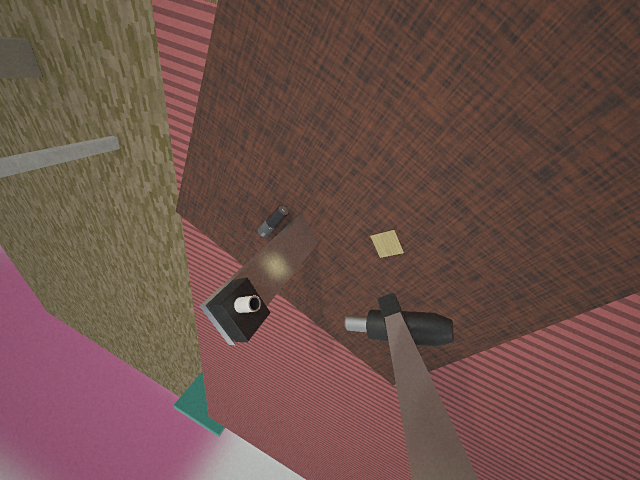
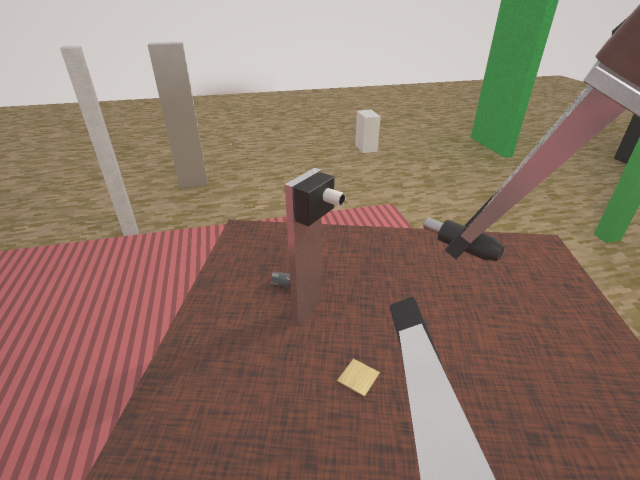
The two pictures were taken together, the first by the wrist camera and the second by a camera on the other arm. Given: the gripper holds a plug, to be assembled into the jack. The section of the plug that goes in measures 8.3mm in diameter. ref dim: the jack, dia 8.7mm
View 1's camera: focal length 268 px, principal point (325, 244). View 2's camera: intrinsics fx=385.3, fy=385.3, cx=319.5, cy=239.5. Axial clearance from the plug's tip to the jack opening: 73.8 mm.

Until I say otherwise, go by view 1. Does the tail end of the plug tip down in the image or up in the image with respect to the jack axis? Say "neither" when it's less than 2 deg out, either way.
down

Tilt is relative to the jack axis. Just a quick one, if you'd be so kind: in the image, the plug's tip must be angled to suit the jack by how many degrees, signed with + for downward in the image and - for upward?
+6°

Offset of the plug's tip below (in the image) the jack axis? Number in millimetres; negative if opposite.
14.6

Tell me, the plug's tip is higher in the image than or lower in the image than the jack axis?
lower

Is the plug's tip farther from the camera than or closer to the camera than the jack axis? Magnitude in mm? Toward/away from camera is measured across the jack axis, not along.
closer, 0.8 mm

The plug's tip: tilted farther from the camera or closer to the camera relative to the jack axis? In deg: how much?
closer, 5 deg

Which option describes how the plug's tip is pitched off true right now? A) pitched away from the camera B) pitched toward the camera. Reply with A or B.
B
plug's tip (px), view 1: (346, 322)
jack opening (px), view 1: (254, 303)
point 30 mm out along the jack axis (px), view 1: (286, 300)
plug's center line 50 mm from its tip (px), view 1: (448, 330)
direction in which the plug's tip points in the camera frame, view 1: [-0.87, 0.06, 0.48]
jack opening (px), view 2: (341, 199)
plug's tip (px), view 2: (425, 222)
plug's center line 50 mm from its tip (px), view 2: (497, 252)
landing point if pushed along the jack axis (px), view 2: (334, 193)
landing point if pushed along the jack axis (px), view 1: (253, 325)
